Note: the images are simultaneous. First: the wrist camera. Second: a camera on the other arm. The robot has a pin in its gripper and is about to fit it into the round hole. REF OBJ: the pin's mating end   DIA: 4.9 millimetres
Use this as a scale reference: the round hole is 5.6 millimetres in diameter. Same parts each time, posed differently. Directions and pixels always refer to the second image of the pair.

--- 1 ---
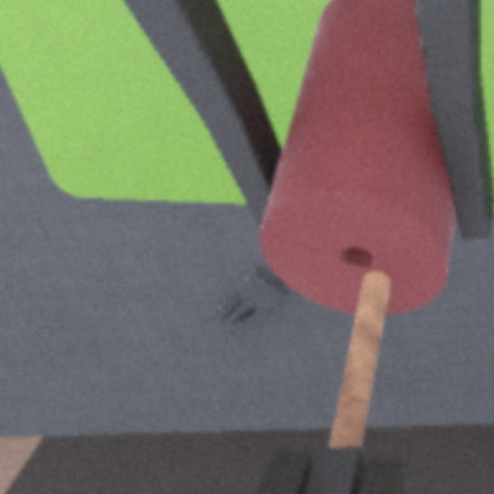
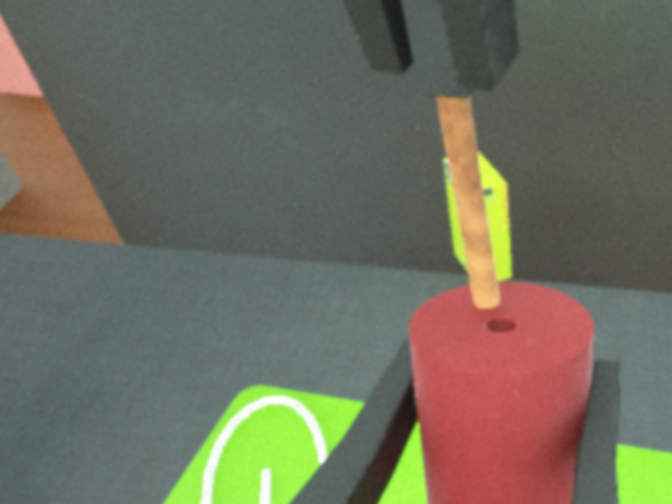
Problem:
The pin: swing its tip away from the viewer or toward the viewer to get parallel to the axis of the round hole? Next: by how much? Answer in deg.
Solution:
8 degrees toward
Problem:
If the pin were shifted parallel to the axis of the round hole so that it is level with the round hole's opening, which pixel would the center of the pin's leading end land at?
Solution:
x=487, y=313

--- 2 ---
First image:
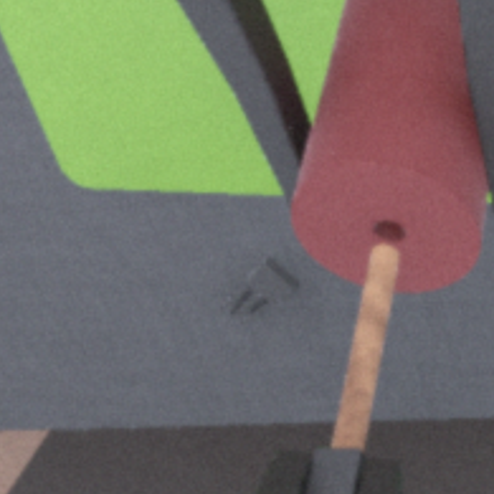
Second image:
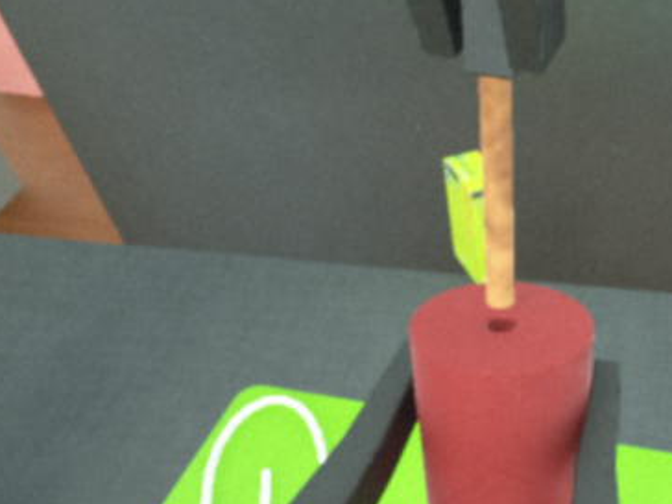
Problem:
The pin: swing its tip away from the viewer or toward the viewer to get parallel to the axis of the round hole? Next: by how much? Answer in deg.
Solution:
0 degrees
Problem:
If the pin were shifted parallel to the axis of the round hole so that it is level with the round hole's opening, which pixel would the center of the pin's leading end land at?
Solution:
x=500, y=323

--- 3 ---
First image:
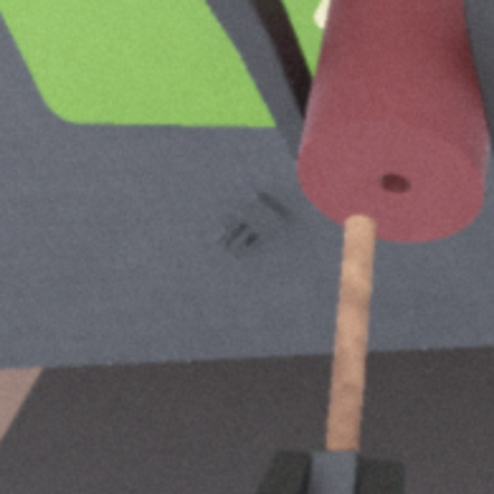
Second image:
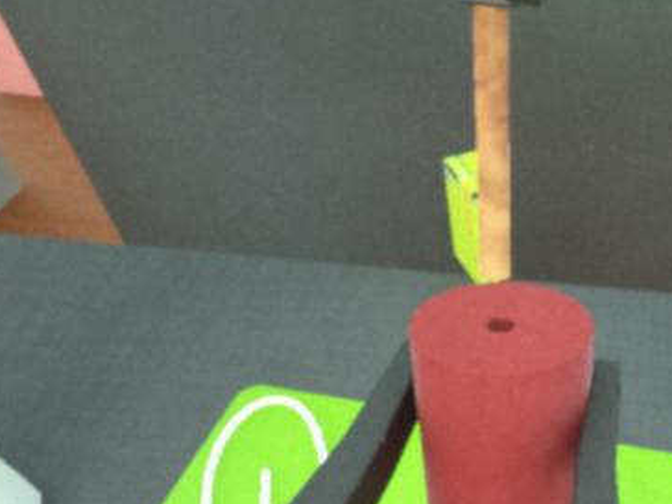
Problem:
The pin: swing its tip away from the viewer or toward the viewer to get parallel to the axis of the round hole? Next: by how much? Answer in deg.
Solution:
7 degrees away
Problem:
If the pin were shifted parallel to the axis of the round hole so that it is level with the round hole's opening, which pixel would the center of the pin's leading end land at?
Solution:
x=496, y=350

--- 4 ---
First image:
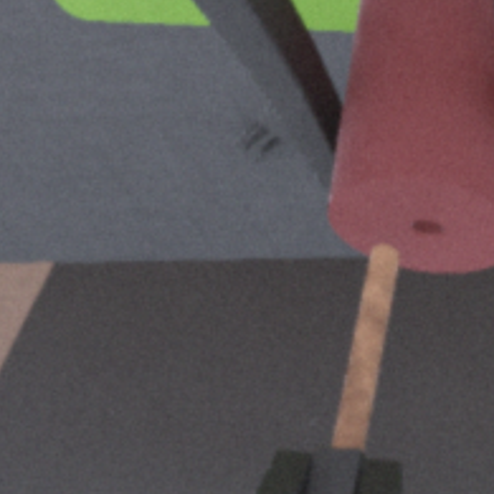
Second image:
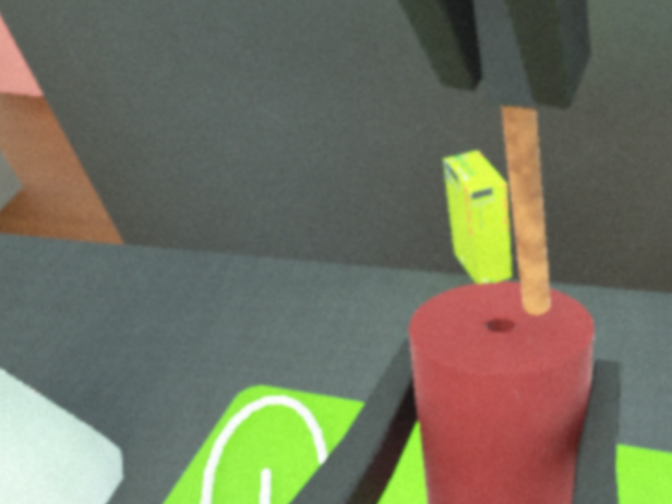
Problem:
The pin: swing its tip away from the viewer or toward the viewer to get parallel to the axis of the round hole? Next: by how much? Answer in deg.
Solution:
12 degrees toward
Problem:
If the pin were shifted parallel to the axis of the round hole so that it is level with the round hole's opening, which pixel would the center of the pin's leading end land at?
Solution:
x=536, y=329

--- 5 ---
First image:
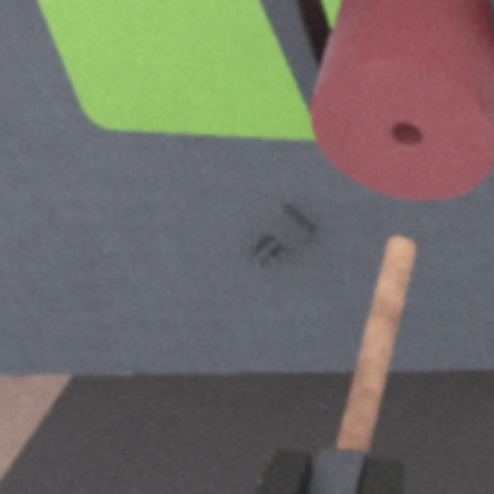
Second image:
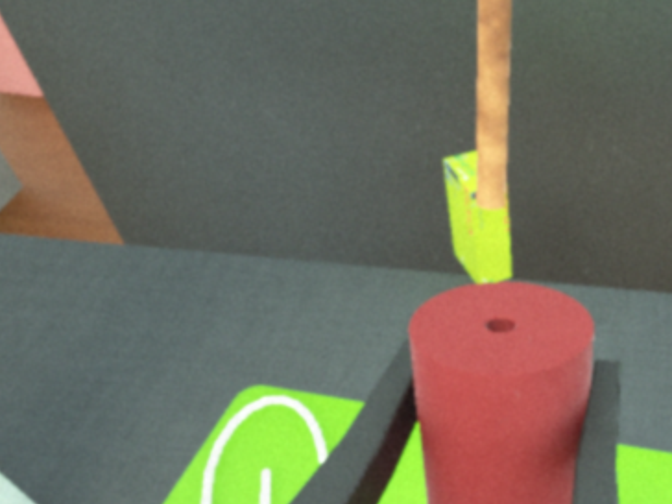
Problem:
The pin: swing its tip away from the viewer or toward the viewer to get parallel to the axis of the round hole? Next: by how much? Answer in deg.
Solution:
1 degree away
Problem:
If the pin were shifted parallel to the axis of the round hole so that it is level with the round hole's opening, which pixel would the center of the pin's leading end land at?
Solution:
x=493, y=313

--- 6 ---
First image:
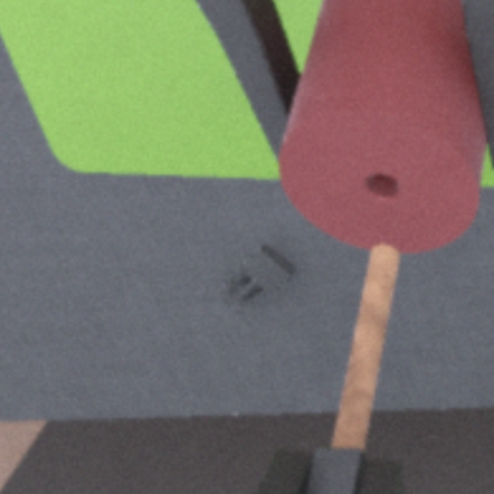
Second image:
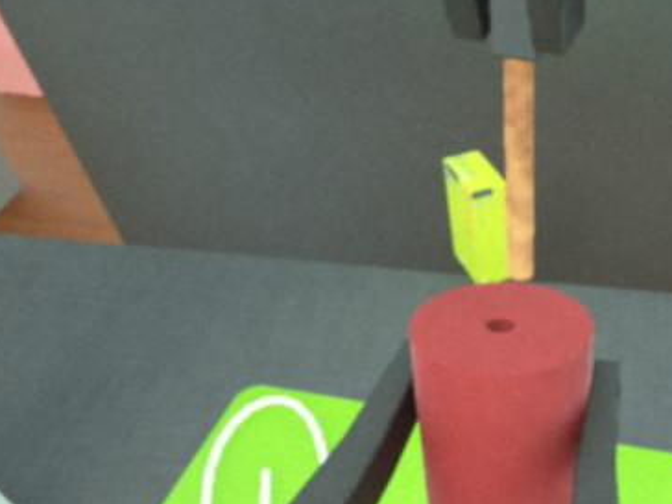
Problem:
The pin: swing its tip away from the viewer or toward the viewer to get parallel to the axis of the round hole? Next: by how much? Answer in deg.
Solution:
0 degrees
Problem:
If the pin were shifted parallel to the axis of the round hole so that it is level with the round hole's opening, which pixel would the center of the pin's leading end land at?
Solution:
x=520, y=298
